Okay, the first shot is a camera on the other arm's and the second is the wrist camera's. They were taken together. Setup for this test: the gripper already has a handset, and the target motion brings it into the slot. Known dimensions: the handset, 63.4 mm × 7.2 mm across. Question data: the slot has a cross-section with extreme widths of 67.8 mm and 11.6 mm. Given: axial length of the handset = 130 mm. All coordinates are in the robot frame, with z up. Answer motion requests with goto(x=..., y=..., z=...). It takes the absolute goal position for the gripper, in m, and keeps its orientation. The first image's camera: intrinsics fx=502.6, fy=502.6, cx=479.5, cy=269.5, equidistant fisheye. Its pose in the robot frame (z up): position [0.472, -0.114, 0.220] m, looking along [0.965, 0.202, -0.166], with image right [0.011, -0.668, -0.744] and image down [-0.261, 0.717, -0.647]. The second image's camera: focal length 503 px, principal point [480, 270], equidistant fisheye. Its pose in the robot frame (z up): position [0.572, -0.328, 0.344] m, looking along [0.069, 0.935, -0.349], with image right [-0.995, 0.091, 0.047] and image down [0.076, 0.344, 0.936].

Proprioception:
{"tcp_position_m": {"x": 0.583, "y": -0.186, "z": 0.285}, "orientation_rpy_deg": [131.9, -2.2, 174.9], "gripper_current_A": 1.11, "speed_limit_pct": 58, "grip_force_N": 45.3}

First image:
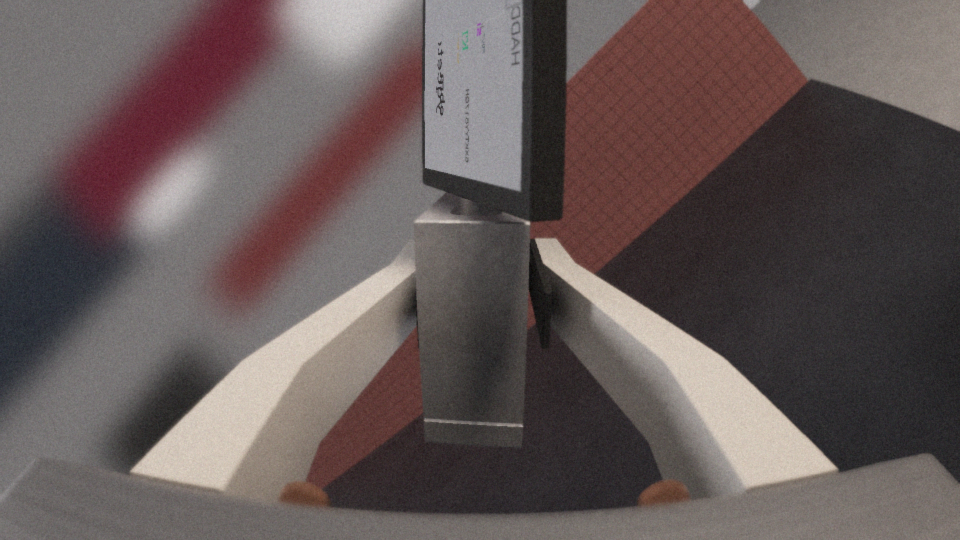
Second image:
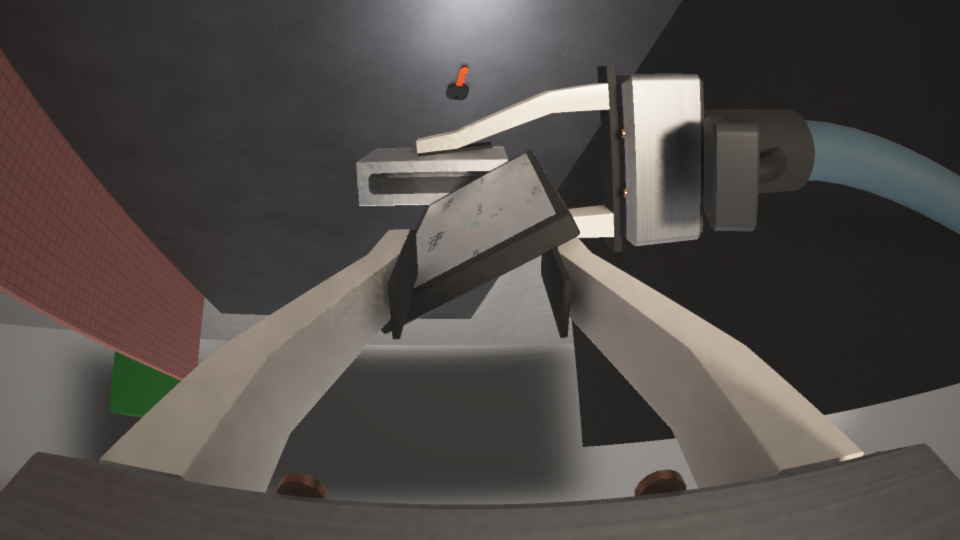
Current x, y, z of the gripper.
{"x": 0.583, "y": -0.186, "z": 0.285}

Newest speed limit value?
58%
